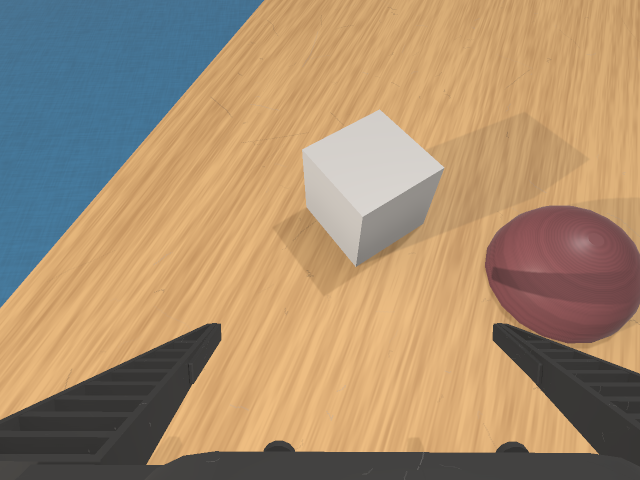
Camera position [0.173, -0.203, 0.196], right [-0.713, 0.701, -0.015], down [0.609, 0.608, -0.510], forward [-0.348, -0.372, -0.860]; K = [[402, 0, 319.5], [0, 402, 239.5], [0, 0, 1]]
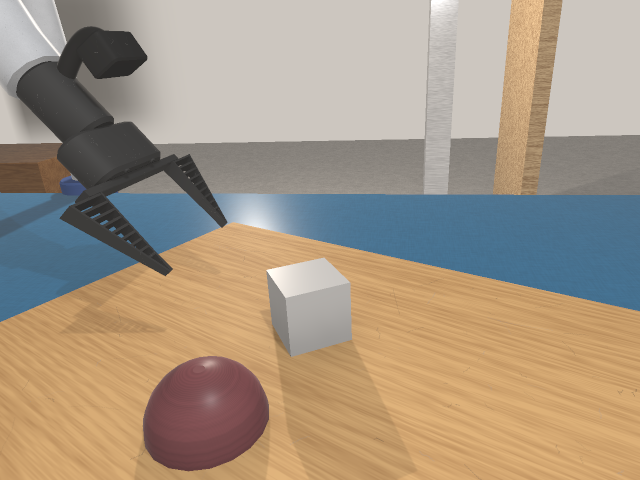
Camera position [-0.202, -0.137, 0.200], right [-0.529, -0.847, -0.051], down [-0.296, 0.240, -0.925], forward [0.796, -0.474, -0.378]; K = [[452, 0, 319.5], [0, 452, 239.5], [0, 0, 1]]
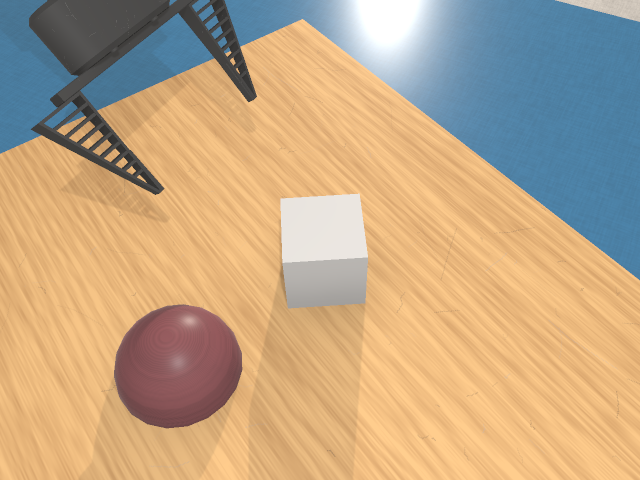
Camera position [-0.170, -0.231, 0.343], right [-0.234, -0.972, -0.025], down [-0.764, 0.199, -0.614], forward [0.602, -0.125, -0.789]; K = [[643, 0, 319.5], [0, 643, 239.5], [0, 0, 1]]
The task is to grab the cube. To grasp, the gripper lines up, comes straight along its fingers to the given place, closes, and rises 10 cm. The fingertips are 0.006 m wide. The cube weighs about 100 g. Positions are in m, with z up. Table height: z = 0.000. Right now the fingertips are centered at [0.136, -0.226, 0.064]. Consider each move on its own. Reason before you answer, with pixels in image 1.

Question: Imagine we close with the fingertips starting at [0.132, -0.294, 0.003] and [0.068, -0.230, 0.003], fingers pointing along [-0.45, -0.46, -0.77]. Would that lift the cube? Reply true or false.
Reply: Open fingertips: [259, 273] and [431, 273]
Their height above the table: 0.003 m
Way in: clear.
Between the pads: nothing. They close 0.005 m to the side of it.
Answer: false

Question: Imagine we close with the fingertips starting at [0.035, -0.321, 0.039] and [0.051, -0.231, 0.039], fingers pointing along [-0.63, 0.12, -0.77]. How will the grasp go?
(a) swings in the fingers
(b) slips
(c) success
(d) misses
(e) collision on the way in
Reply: Open fingertips: [352, 105] and [468, 215]
Their height above the table: 0.039 m
Way in: clear.
The fingers overlap it by 0.015 m from their tips.
Width at the pads: 0.048 m
Once gripped, the pads press on it head-on.
Weight: about 100 g
Center of mass: [367, 189]
The pads can hold that.
Answer: c

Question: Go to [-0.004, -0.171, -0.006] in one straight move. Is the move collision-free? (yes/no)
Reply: Path of the gripper's tip: [356, 331] to [592, 267]
Height above the table: 0.064 m to -0.006 m
After 0.082 m, a finger hits the dome at [606, 293].
Answer: no
